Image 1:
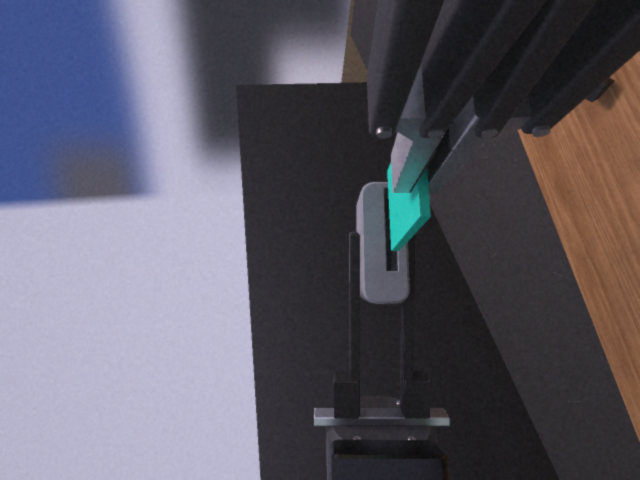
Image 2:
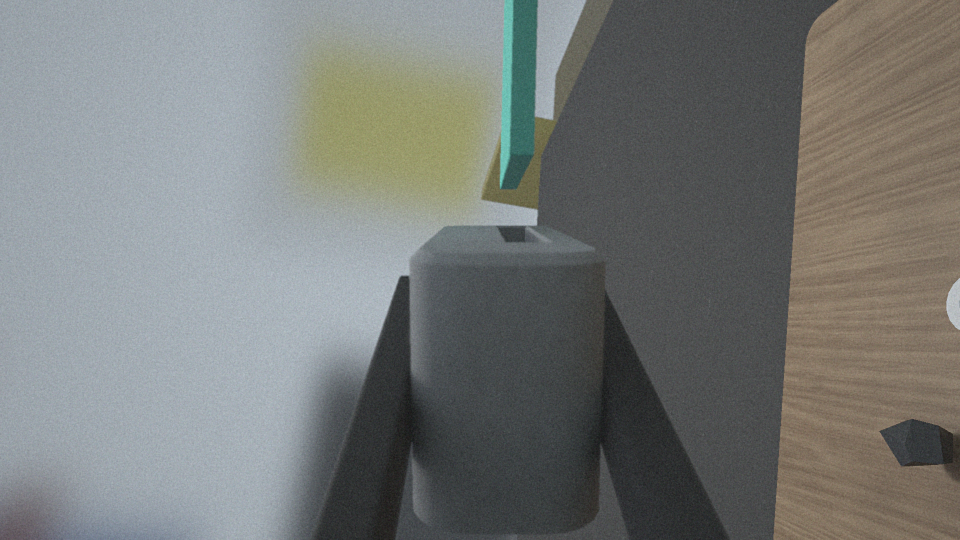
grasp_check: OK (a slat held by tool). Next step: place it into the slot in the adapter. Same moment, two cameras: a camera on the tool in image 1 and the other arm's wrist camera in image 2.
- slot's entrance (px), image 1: (391,228)
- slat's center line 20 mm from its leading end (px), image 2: (515,84)
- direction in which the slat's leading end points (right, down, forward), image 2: [-0.02, 1.00, 0.01]
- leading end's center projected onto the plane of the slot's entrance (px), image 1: (389,214)
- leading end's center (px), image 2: (513,175)
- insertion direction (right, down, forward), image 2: [0.00, 0.99, 0.12]
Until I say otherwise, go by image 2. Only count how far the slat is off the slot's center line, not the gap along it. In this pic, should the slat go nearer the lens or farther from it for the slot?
Nearer
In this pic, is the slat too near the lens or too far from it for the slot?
Too far
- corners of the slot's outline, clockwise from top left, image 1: (384,188), (395,187), (398,270), (386,270)
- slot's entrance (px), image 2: (518,232)
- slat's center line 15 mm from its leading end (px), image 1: (398,201)
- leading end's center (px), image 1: (393,210)
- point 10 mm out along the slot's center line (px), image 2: (518,183)
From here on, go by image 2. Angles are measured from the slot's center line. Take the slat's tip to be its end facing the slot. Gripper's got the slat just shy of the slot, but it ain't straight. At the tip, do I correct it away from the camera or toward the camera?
Away
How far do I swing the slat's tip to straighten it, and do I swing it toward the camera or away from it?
7°, away from the camera
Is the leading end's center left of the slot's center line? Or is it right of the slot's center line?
left
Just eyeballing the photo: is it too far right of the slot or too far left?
It's too far left.
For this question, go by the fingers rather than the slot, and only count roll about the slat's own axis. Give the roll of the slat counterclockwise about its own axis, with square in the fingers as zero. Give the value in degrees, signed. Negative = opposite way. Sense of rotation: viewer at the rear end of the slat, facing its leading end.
0
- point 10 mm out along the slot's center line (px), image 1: (393,226)
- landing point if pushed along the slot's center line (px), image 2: (513,229)
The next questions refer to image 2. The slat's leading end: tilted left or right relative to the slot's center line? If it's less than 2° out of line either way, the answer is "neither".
neither
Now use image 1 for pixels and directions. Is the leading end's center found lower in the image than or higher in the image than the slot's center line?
higher
